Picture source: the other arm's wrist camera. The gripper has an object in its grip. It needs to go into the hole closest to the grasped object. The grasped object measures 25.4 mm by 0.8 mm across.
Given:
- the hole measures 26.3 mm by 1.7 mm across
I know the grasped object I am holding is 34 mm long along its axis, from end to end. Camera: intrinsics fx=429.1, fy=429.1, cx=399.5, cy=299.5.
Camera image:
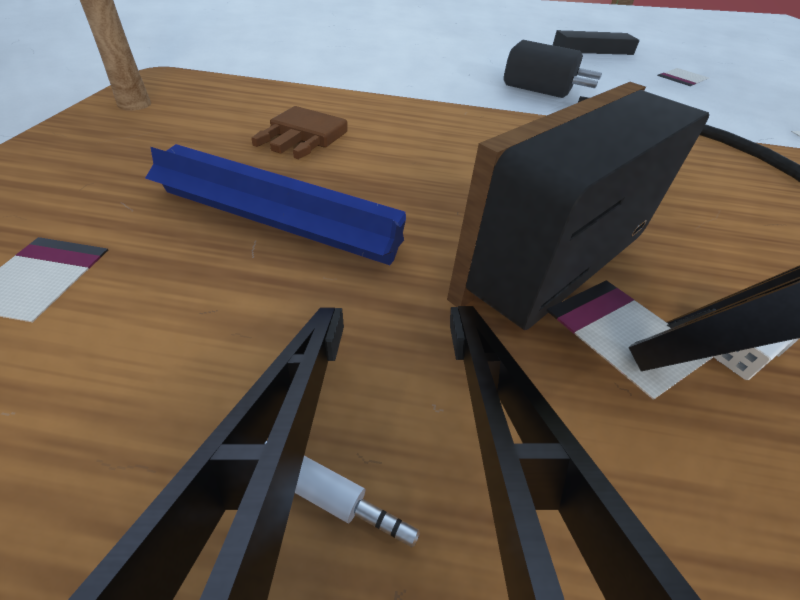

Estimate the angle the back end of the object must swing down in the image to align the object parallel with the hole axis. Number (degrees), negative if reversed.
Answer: -5.1
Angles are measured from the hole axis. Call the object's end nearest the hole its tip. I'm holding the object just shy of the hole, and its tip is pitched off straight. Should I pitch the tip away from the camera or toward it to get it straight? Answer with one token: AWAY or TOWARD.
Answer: TOWARD
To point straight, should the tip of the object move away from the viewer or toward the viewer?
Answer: toward
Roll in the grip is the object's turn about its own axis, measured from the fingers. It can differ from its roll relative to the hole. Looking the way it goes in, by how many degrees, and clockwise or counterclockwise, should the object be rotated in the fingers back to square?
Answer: It should be rotated 24.6° clockwise back to square.
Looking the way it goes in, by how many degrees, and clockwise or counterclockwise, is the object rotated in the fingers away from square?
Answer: It's rotated 24.6° counterclockwise away from square.
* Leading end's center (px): [577, 294]
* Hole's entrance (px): [566, 287]
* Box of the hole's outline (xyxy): [539, 267, 589, 309]
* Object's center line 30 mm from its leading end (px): [671, 366]
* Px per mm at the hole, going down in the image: 3.5
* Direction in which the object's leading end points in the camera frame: [-0.53, -0.60, 0.60]
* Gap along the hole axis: 3.9 mm
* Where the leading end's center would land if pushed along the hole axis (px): [565, 287]
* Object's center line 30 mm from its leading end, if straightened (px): [680, 358]
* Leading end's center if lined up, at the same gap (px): [577, 294]
